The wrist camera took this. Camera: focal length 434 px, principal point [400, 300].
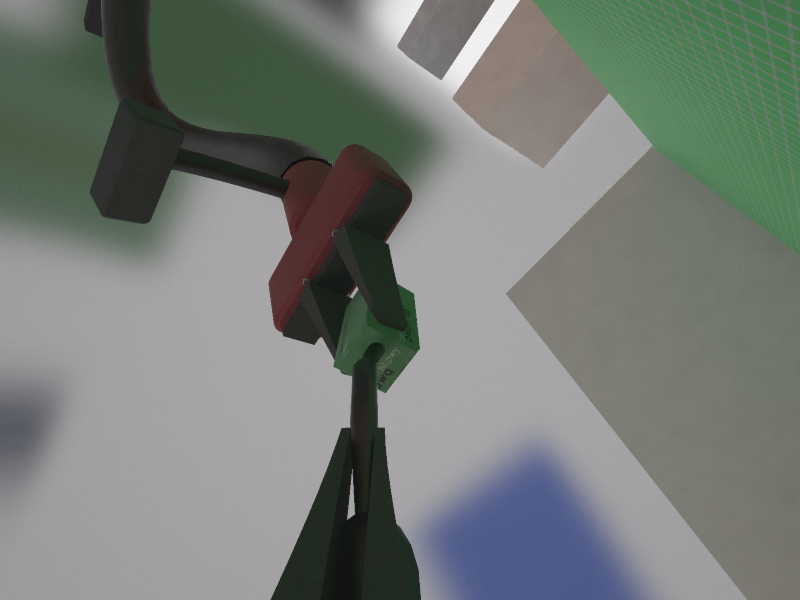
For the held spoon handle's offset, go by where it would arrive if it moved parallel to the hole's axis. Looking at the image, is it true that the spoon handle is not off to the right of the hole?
Yes
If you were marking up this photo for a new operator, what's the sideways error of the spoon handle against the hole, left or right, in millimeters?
Left, 3.6 mm
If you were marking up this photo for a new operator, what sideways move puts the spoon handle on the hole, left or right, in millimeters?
Right, 3.6 mm
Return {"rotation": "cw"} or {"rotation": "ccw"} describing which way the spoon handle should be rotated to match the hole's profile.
{"rotation": "ccw"}
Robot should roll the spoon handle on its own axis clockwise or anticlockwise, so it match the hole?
anticlockwise
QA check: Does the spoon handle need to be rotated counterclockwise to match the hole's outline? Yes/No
Yes
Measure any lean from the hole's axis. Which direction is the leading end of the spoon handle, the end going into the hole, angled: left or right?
left
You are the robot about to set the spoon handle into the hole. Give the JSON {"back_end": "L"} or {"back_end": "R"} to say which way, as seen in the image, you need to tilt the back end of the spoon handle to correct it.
{"back_end": "L"}
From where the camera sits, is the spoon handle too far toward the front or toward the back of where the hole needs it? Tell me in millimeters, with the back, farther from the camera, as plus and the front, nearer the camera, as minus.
+2.0 mm
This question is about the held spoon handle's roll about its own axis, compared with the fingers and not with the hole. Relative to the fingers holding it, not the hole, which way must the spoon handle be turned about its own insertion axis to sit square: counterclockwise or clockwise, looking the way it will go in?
Clockwise
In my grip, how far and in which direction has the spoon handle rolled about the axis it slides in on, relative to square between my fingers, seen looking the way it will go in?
13.5° counterclockwise
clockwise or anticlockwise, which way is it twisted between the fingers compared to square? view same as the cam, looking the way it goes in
anticlockwise
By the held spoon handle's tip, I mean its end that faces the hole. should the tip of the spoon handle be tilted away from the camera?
yes
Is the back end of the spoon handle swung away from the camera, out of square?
Yes
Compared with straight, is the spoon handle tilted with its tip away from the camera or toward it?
It's tilted with its tip toward the camera.
